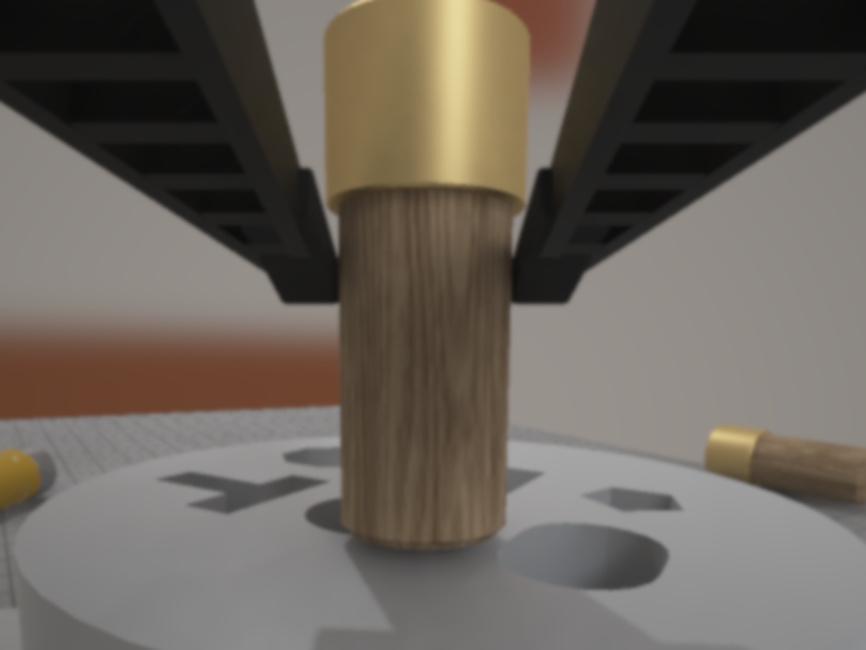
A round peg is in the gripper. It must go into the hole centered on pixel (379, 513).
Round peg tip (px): (423, 529)
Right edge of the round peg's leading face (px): (494, 529)
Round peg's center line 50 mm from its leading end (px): (425, 259)
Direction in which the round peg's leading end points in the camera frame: [-0.01, 0.99, 0.13]
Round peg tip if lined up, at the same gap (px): (379, 504)
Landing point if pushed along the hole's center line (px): (423, 540)
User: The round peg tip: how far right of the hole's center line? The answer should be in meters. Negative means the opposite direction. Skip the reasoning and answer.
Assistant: 0.0090
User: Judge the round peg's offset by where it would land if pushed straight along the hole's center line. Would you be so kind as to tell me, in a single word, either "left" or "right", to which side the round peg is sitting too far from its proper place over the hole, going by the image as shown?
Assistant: right
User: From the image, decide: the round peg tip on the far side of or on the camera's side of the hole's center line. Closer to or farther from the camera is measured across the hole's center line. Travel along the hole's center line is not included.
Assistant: Camera's side
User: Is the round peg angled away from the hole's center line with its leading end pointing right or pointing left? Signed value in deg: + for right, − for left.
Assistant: 1
